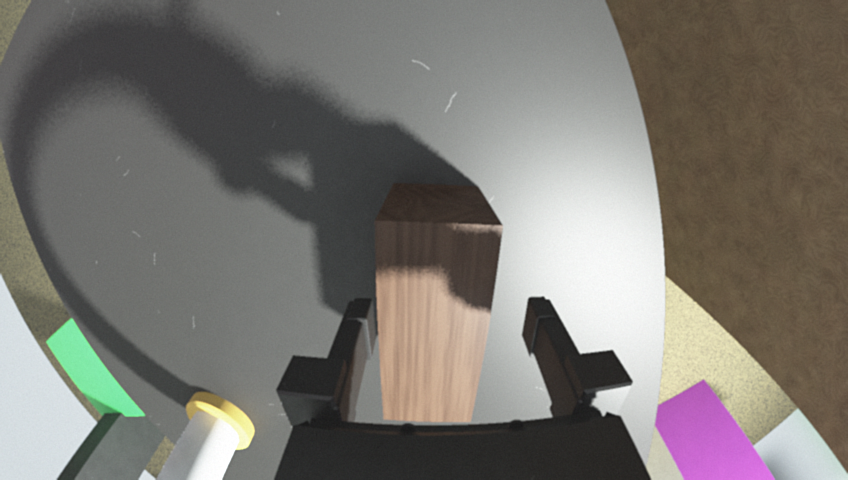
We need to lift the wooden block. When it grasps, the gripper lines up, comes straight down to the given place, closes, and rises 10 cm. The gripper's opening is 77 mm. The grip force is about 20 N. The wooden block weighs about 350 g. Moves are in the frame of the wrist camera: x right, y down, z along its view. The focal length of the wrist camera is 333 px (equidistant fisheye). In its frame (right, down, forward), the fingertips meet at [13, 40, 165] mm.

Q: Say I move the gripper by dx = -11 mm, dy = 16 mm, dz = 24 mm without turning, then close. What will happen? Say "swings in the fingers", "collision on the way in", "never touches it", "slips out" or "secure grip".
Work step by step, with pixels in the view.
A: Open fingertips: [362, 334] and [493, 334]
Their height above the table: 58 mm
Way in: clear.
The fingers overlap it by 21 mm from their tips.
Width at the pads: 56 mm
Once gripped, the pads press on it head-on.
Weight: about 350 g
Center of mass: [432, 304], 10 mm horizontally from the middle of where it's gripped
The pads can hold that.
Answer: secure grip

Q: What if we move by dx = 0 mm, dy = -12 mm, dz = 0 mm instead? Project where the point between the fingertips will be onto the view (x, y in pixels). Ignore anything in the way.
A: [450, 295]

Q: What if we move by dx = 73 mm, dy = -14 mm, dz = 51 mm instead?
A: [550, 277]

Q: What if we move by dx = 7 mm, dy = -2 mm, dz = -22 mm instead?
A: [471, 327]

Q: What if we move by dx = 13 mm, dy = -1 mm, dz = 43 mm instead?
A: [465, 302]
